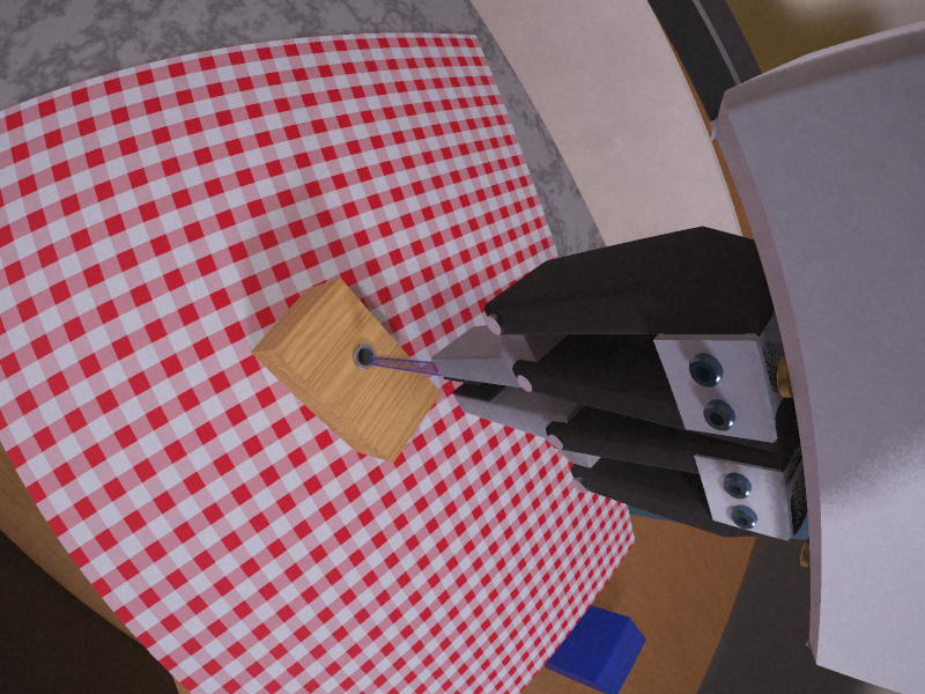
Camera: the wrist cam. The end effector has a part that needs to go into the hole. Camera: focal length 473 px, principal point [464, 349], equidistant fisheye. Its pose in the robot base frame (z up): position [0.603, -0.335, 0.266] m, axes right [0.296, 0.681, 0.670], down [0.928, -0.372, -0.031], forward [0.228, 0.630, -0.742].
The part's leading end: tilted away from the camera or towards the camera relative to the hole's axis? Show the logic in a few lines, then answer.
If it were straight, the part would be seen about 31° from end-on
It's seen about 18° from end-on
Its back end leans 31 - 18 = 13° towards the camera, so its leading end points away from the camera
Answer: away
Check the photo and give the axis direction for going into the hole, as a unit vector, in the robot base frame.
[0.00, 0.00, -1.00]
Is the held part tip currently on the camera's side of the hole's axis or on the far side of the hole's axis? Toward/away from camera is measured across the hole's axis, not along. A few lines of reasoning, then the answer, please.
Leading end at [373, 360], hole at [365, 356]
Gap along the axis ≈ 9.7 mm
Pushed straight in, it lands at [363, 361]
Its miss has a component of 2.0 px towards the camera
Scale that way ≈ 1.62 px/mm
Offset = 2.0 / 1.62 = 1.2 mm
Answer: camera's side
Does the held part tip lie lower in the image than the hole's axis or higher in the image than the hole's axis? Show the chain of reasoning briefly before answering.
Leading end at [373, 360], hole at [365, 356]
Gap along the axis ≈ 9.7 mm
Pushed straight in, it lands at [363, 361]
Its miss has a component of 4.5 px down in the image
Scale that way ≈ 1.88 px/mm
Offset = 4.5 / 1.88 = 2.4 mm
Answer: lower
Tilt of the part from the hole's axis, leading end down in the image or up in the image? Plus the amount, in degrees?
2° up
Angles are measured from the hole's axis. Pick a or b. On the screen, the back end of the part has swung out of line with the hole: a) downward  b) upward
a
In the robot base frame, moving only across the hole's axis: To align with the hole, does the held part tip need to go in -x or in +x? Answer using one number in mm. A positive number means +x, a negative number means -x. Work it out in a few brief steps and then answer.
Move down in the image ≈ -2.4 mm, along [0.93, -0.36, 0.00]
Move away from the camera ≈ 1.3 mm, along [0.36, 0.93, 0.00]
x: -2.4 × 0.93 + 1.3 × 0.36 = -1.8 mm
Answer: -1.8
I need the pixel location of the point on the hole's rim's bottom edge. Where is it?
[366, 365]
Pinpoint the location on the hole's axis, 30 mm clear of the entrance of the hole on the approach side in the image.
[397, 355]
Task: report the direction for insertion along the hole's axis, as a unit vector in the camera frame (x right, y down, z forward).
[-0.67, 0.03, 0.74]
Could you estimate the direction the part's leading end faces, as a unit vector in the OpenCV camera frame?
[-0.49, -0.02, 0.87]
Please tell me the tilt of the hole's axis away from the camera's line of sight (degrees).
30
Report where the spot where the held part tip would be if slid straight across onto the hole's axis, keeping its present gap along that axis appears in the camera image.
[375, 356]
